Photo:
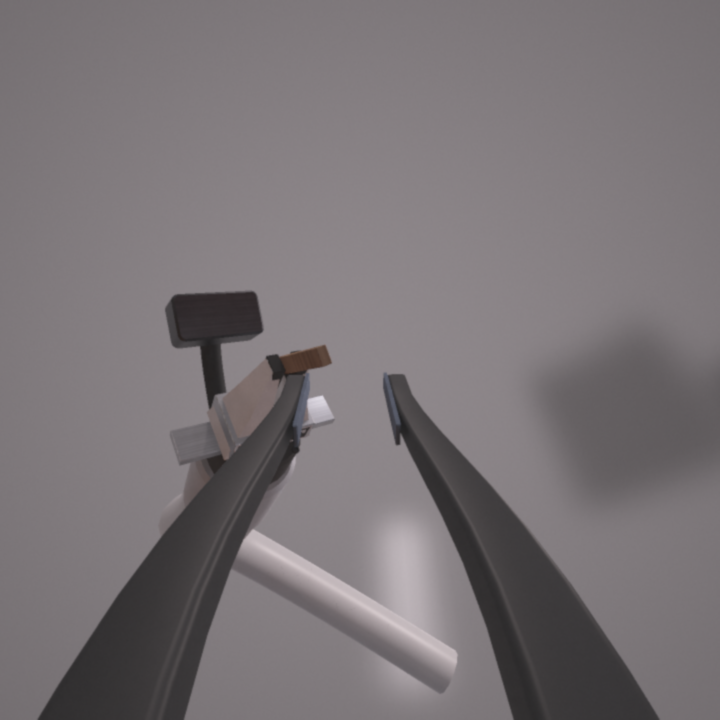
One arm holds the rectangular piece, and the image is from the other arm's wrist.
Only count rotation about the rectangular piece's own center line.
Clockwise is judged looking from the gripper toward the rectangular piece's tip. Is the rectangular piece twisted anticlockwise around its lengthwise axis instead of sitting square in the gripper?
no

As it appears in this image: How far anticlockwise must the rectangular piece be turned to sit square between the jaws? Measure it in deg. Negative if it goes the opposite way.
-11
